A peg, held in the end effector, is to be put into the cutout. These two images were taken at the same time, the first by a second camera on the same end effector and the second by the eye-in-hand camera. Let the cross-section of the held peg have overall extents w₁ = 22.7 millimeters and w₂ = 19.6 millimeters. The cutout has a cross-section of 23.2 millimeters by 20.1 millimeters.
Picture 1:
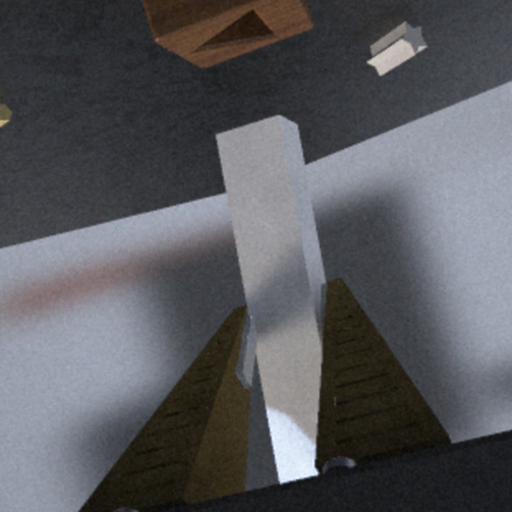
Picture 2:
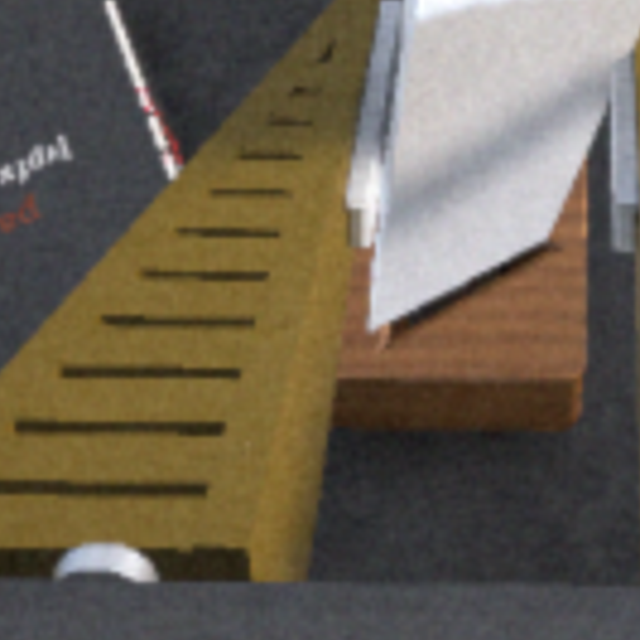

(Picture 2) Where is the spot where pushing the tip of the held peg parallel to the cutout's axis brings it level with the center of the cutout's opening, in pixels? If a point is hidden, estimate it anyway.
[446, 291]

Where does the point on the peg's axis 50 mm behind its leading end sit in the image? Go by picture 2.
[476, 58]

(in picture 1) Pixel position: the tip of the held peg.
[264, 125]

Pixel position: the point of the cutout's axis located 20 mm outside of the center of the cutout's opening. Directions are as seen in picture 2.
[437, 198]

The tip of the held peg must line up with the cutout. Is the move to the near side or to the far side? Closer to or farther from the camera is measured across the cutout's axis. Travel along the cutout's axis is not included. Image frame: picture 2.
Far side

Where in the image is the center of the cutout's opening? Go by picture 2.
[446, 246]

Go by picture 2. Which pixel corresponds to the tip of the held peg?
[434, 231]

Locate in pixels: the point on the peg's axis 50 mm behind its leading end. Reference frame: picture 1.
[299, 316]

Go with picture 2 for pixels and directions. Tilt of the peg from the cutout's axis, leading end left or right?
Left

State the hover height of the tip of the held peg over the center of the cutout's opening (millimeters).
26.0 mm

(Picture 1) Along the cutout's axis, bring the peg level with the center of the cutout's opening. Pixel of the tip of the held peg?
[233, 28]

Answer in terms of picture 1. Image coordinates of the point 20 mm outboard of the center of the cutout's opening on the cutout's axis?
[264, 105]

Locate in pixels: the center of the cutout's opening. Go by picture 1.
[241, 33]

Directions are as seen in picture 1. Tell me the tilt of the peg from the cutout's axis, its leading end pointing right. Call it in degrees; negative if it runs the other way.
7

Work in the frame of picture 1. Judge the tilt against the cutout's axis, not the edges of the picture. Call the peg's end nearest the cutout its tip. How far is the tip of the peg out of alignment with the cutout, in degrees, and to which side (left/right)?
7 degrees, right
